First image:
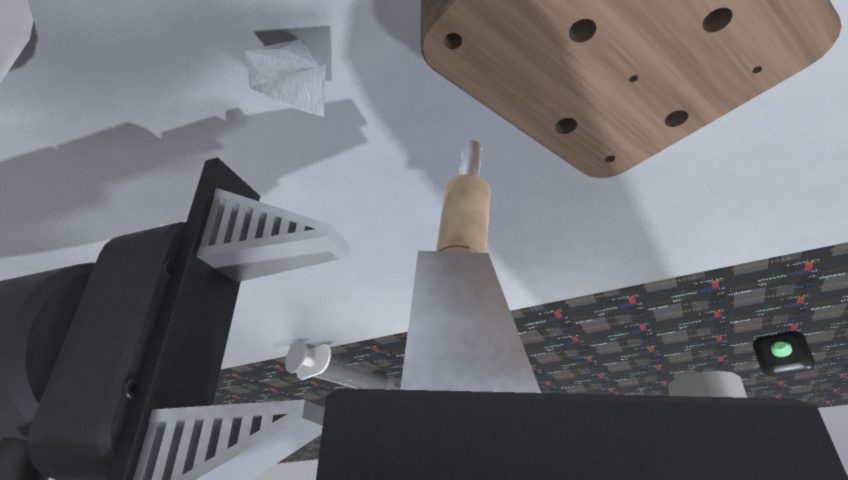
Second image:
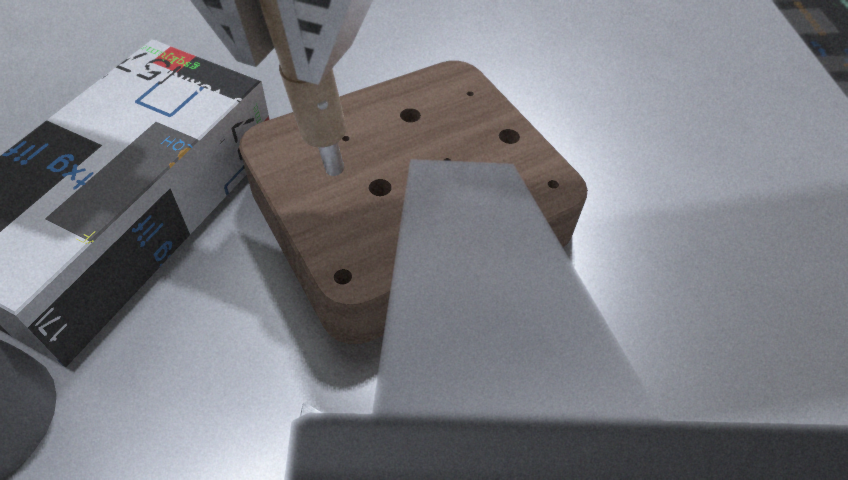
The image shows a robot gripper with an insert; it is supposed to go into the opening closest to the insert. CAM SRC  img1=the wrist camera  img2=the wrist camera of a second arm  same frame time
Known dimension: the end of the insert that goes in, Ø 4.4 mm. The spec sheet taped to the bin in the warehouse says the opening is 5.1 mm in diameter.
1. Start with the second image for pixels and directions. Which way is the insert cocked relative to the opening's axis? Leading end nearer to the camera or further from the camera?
further
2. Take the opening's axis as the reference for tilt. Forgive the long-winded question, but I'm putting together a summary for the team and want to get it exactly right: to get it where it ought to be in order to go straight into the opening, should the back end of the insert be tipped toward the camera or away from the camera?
Away
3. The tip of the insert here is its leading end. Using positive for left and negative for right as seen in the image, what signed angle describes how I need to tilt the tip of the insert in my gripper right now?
6°
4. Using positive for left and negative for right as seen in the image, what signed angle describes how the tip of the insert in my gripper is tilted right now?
-6°
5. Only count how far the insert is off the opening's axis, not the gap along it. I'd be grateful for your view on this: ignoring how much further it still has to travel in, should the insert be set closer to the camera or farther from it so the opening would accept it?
closer
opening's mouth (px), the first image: (452, 41)
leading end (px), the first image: (472, 147)
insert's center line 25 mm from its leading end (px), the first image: (462, 235)
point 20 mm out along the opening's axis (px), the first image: (454, 92)
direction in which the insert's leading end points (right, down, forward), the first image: [0.12, -0.80, 0.58]
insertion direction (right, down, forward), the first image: [0.00, -0.84, 0.54]
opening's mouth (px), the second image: (342, 276)
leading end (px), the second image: (334, 168)
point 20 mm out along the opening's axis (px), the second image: (337, 232)
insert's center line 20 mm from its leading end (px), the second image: (316, 106)
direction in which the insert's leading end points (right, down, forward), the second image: [0.06, 0.52, 0.85]
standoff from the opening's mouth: 39 mm
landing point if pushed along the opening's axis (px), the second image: (345, 266)
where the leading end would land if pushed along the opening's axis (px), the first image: (466, 38)
